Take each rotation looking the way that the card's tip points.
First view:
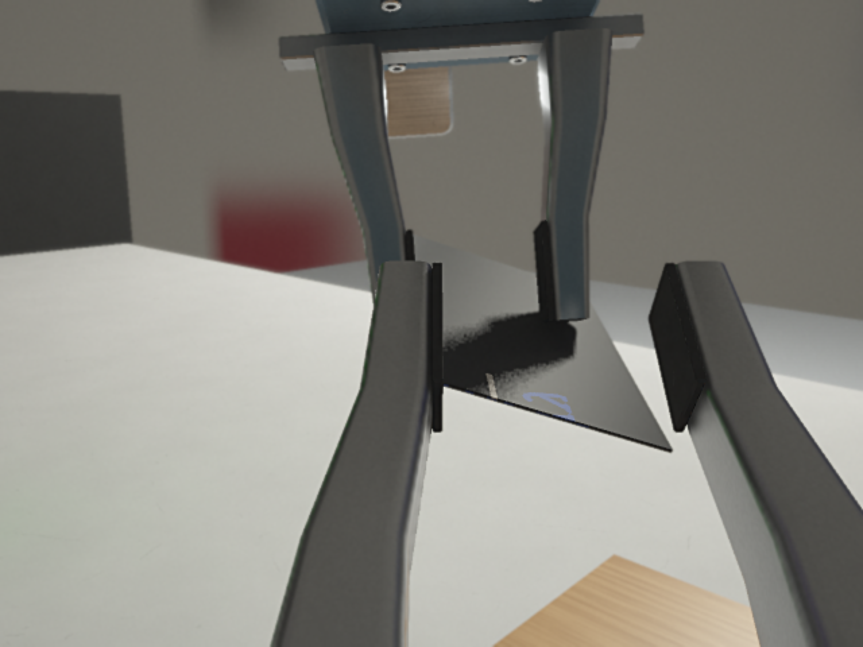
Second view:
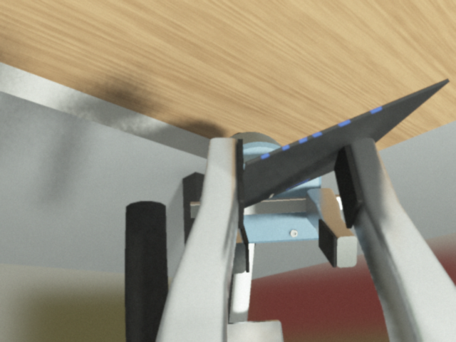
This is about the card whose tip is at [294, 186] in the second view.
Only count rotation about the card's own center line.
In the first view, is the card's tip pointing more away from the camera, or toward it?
toward
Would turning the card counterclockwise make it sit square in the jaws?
no
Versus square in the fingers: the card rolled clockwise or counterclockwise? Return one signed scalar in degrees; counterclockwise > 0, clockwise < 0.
23
